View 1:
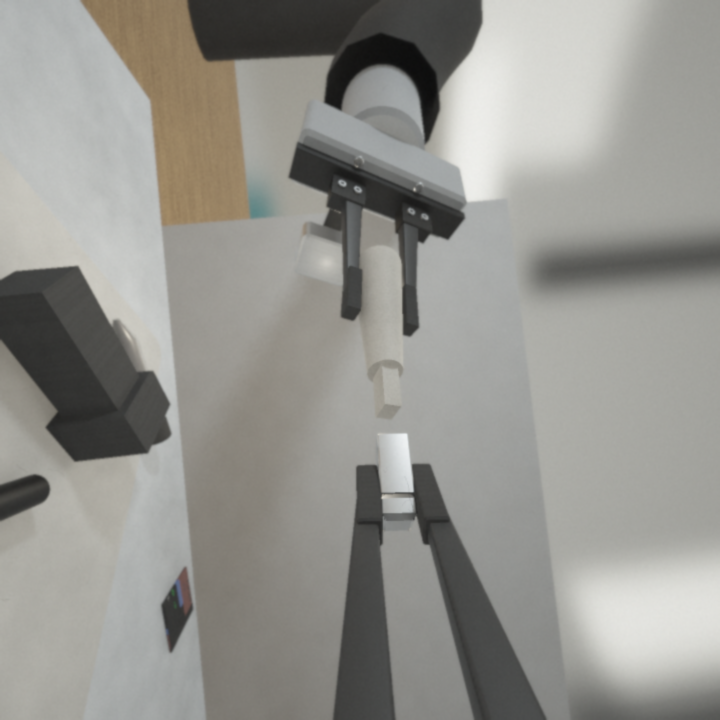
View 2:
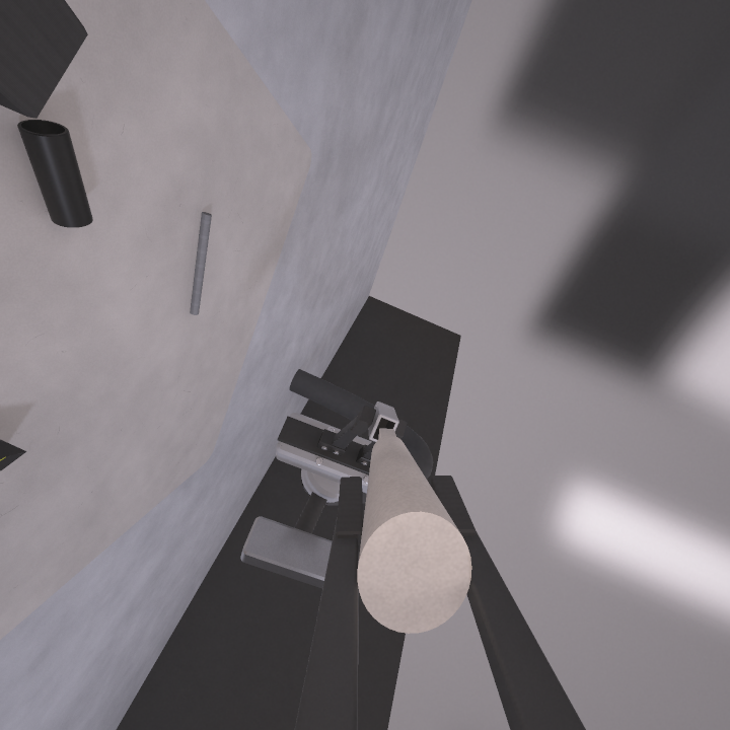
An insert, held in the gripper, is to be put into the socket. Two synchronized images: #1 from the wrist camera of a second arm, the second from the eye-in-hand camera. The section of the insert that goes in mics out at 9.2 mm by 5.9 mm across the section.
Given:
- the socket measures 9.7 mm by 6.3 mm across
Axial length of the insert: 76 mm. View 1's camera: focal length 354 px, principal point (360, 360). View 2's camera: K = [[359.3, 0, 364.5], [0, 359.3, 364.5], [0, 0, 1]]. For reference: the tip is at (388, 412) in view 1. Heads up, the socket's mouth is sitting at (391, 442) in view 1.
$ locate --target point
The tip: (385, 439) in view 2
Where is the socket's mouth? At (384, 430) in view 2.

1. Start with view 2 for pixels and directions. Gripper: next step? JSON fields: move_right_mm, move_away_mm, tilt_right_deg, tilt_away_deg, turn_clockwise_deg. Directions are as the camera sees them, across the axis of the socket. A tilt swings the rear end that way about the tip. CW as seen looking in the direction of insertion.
{"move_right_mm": 0.1, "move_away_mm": -0.1, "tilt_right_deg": 0, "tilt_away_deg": 0, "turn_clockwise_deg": 18}
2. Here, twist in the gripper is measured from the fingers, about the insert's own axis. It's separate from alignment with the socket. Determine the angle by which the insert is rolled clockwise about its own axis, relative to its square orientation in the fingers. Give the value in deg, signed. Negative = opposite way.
5
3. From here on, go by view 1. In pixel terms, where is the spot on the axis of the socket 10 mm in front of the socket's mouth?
(388, 414)
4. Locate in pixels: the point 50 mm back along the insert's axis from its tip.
(379, 308)
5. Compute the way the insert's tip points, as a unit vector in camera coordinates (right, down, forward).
[0.02, 0.77, -0.63]
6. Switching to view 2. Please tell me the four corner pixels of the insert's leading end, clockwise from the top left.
(379, 428), (393, 429), (391, 450), (377, 449)
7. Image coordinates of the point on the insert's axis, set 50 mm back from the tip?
(399, 504)
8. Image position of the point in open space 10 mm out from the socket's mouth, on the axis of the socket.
(385, 438)
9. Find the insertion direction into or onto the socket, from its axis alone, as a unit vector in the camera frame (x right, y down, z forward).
[-0.02, -0.14, 0.99]
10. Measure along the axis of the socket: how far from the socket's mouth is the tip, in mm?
11 mm
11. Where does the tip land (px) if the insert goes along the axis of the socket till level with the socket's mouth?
(383, 430)
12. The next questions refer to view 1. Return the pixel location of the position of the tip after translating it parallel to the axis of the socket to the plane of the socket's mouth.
(390, 442)
